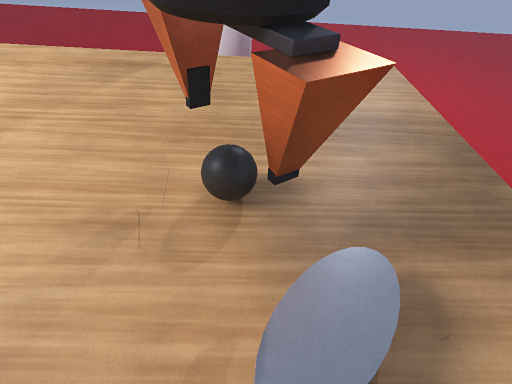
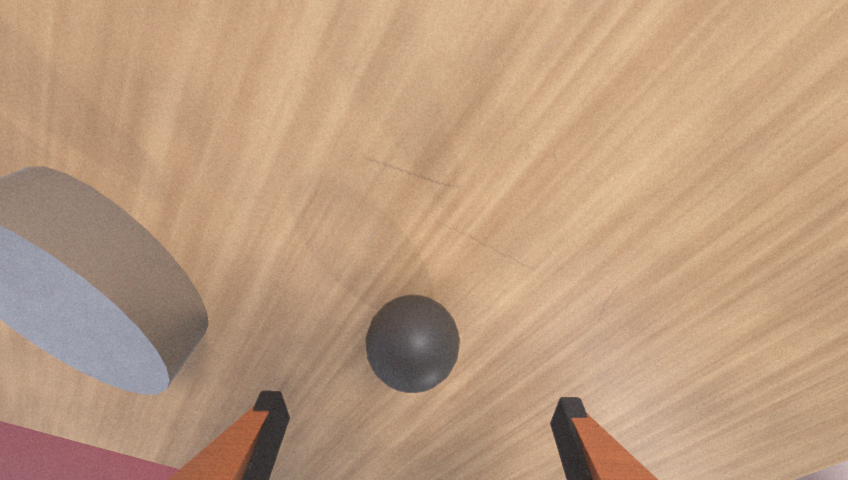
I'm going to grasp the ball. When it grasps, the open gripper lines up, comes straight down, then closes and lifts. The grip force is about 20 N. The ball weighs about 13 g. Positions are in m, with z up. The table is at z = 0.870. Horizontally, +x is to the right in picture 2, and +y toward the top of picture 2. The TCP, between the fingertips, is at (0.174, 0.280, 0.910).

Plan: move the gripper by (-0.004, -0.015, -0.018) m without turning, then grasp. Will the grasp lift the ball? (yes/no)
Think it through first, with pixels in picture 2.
Open fingertips: (299, 384) and (521, 389)
Their height above the table: 0.022 m
Way in: clear.
The fingers overlap it by 0.005 m from their tips.
They meet a corner or a slope.
That's too steep for friction to hold.
Answer: no

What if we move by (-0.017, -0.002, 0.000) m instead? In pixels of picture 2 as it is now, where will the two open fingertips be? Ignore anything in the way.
(235, 407) and (499, 413)
